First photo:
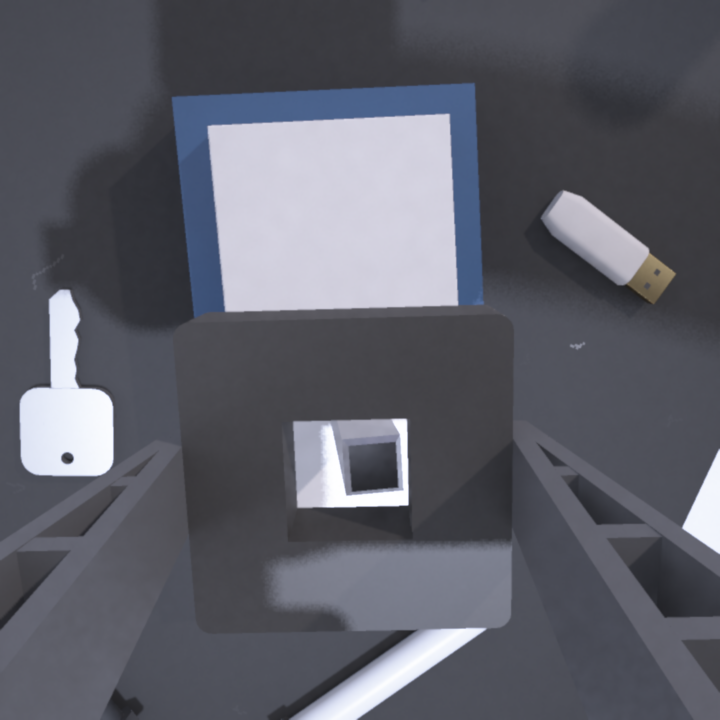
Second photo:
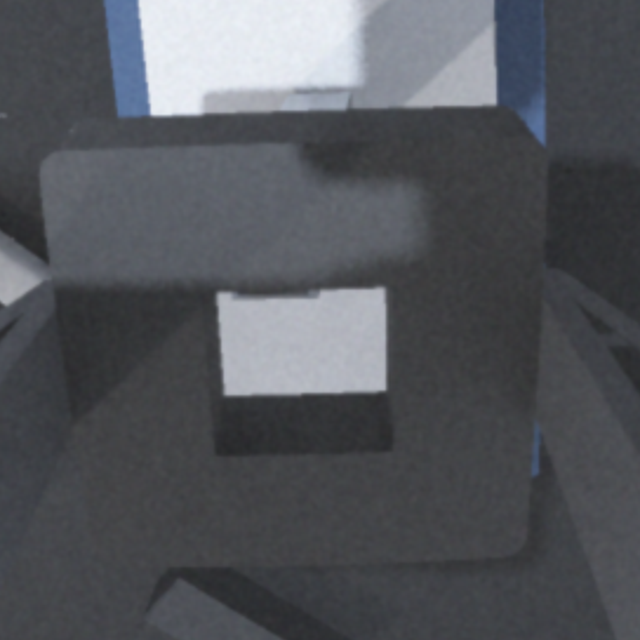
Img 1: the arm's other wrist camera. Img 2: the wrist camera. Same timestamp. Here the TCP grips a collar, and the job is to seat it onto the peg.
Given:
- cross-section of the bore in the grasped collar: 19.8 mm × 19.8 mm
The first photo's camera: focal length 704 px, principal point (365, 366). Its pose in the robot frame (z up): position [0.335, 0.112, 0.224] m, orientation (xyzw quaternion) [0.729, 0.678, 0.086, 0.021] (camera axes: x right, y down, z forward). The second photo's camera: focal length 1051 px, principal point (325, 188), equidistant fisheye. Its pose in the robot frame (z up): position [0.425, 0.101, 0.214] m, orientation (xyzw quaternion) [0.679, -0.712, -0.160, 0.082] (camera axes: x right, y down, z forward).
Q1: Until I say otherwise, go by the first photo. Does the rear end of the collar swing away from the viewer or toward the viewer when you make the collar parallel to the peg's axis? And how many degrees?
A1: 0°
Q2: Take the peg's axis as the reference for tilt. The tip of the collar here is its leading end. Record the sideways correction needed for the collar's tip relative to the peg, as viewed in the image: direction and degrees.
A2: Left, 7°
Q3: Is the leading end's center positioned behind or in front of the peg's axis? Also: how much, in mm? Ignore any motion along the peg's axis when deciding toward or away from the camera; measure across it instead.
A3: in front, 6 mm
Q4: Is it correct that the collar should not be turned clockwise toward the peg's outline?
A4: Yes
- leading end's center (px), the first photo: (350, 453)
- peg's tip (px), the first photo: (373, 466)
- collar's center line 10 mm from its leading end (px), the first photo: (348, 472)
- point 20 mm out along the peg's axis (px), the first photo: (387, 503)
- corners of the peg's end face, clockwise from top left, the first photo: (348, 445), (396, 441), (398, 487), (351, 492)
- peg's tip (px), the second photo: (270, 262)
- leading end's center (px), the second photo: (302, 320)
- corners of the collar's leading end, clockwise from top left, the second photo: (68, 118), (522, 103), (506, 490), (114, 500)
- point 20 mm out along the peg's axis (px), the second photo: (242, 338)
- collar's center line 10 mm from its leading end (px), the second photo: (301, 358)
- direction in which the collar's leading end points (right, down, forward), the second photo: [-0.01, -0.30, 0.95]
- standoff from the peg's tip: 6 mm
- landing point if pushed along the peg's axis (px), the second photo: (308, 297)
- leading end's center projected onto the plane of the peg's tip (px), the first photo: (348, 444)
